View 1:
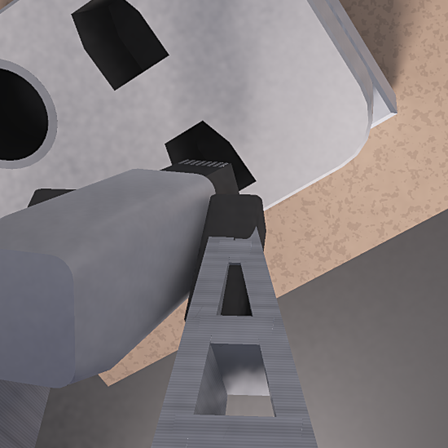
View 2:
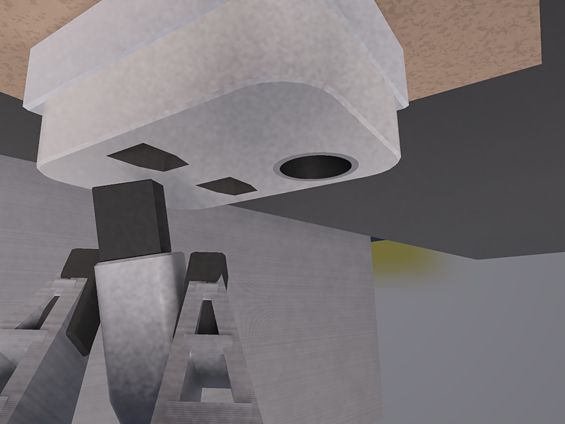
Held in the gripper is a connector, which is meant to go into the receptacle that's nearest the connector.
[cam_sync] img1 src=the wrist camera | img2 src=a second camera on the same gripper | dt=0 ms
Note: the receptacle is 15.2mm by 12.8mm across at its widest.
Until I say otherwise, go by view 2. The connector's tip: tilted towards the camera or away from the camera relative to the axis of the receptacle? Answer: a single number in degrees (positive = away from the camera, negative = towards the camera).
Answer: -6

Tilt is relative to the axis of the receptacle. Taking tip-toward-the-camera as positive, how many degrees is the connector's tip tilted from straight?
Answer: 6 degrees

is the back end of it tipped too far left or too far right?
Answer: right

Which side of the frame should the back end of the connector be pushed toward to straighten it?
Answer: Left

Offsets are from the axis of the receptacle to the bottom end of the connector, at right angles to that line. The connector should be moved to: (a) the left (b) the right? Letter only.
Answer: b

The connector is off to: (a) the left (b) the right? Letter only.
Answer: a

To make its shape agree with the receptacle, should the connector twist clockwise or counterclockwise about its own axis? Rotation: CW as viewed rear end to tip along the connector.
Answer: counterclockwise

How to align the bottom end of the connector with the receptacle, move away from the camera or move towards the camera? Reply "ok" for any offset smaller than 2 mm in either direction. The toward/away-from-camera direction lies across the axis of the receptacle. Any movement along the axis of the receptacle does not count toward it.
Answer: away
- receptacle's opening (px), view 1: [206, 165]
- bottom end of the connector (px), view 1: [208, 200]
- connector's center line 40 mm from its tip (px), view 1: [68, 286]
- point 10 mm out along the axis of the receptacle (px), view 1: [190, 184]
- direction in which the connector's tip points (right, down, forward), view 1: [0.18, -0.14, 0.97]
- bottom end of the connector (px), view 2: [133, 187]
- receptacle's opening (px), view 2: [151, 159]
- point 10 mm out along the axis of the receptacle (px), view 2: [149, 201]
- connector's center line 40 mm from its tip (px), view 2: [156, 372]
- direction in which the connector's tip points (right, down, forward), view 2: [-0.15, -0.99, 0.07]
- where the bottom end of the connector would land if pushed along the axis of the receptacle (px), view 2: [136, 153]
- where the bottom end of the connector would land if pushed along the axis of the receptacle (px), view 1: [219, 184]

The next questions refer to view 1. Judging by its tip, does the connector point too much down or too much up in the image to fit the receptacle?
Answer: down

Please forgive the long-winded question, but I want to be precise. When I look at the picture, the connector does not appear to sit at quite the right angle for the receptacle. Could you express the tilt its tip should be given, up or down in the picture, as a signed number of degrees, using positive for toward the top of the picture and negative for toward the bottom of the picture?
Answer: +9°

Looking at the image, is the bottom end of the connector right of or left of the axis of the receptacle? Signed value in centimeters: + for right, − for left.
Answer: 0.23

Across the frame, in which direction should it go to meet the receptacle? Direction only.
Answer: left
